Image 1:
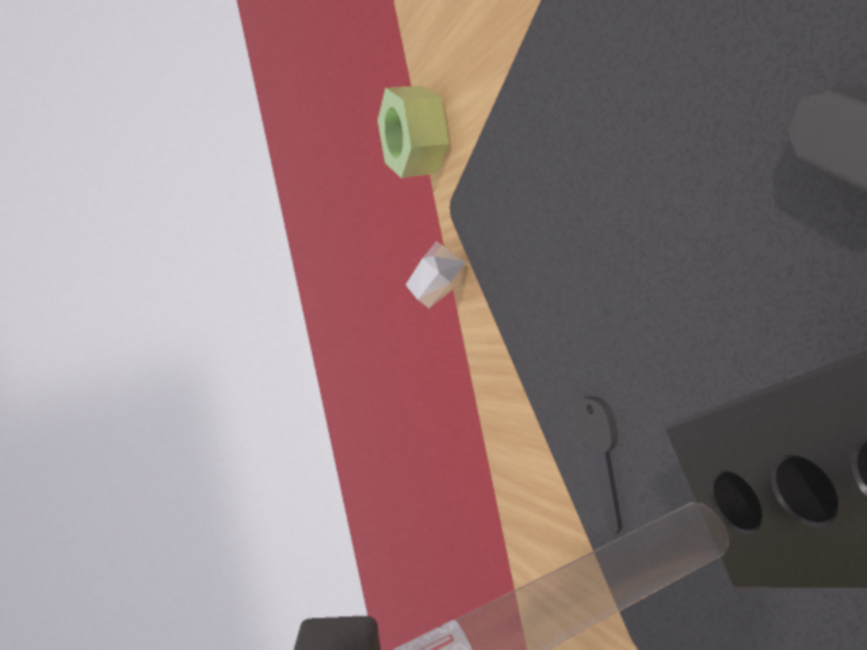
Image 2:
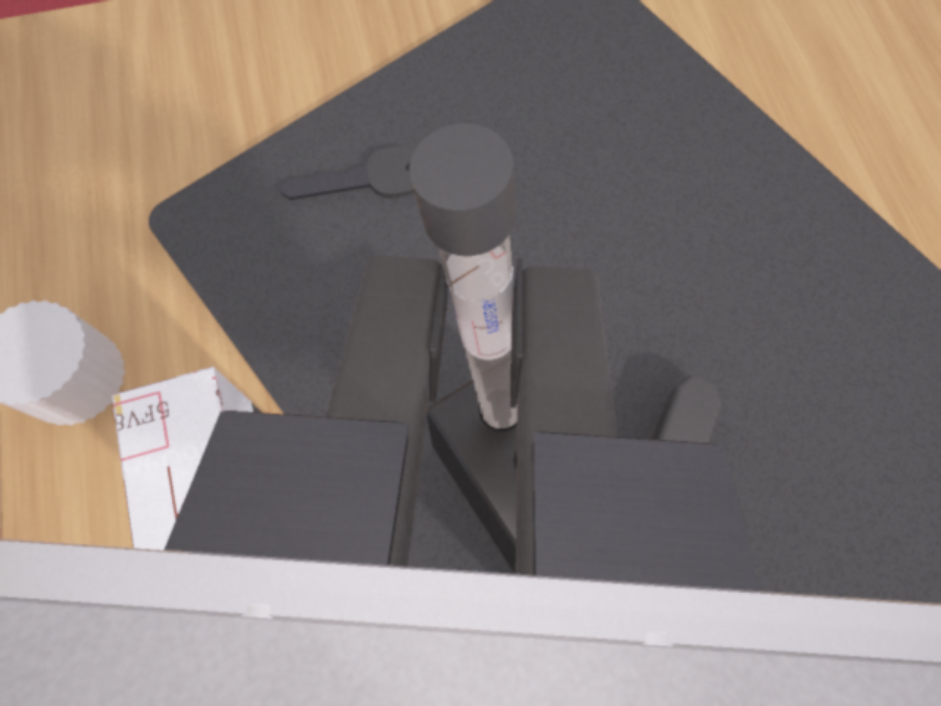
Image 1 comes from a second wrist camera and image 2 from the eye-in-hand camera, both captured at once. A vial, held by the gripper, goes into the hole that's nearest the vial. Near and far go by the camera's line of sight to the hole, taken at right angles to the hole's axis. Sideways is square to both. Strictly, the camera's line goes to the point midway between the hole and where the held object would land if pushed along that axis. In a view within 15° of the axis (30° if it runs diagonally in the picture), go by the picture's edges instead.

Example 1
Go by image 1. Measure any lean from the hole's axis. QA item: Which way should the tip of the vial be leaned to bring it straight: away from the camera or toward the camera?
The tip should be leaned 5° away from the camera.
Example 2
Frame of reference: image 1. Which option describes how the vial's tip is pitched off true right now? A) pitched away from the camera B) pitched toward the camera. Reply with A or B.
B
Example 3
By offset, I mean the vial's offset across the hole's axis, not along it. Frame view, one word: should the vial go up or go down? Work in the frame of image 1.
up
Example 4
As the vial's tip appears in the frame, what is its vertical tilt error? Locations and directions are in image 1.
Tip tilted up
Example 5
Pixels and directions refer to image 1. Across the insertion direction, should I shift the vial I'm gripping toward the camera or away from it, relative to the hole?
I should shift it away from the camera.
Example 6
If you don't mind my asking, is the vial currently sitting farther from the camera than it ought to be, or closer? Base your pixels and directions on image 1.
closer
